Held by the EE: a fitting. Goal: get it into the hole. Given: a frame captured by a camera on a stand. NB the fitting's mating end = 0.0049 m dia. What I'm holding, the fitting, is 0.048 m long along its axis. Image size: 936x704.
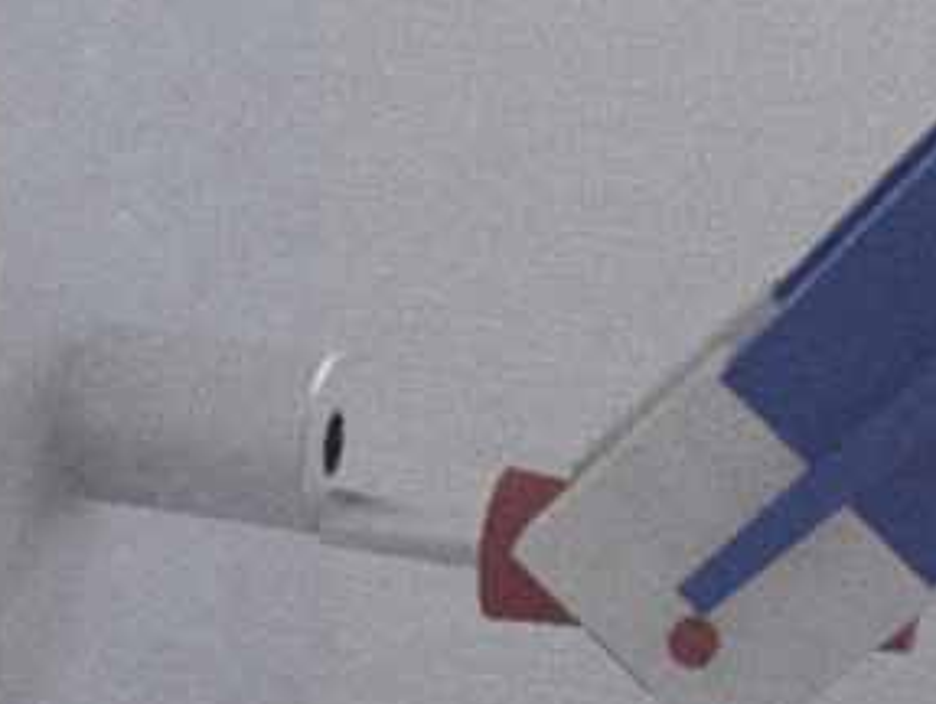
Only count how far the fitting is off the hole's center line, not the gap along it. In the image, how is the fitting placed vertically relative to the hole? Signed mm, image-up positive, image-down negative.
-6 mm
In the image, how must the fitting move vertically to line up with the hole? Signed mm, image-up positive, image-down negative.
+6 mm
